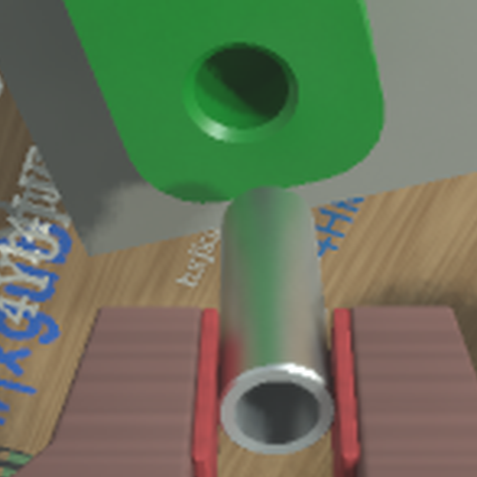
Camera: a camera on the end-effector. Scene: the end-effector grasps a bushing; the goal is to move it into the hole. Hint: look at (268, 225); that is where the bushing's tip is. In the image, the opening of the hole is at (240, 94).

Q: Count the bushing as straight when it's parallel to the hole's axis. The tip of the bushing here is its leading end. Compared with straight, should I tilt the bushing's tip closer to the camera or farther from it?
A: Closer to the camera.
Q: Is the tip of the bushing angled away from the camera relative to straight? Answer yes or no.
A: yes
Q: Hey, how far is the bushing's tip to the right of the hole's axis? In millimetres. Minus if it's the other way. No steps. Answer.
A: 3.6
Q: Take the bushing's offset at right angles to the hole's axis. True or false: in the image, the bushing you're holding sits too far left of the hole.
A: False
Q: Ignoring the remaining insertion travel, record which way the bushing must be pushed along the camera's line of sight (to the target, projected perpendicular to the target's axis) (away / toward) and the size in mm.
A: Toward, 9.8 mm
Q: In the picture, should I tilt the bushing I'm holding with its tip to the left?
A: No
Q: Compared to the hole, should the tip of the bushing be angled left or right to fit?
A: Right.
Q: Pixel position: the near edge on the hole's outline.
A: (241, 52)
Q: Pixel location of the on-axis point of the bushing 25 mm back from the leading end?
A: (276, 391)
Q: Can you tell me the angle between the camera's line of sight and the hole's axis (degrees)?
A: 30.6 degrees
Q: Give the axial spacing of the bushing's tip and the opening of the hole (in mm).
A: 11.6 mm
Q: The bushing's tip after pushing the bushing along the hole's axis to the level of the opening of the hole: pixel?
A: (268, 165)
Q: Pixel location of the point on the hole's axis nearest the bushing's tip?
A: (237, 150)
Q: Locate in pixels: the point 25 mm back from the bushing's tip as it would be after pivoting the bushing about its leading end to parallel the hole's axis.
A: (265, 403)
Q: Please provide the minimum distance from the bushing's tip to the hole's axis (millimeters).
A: 10.4 mm
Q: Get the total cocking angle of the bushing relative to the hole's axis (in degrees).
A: 3.9 degrees
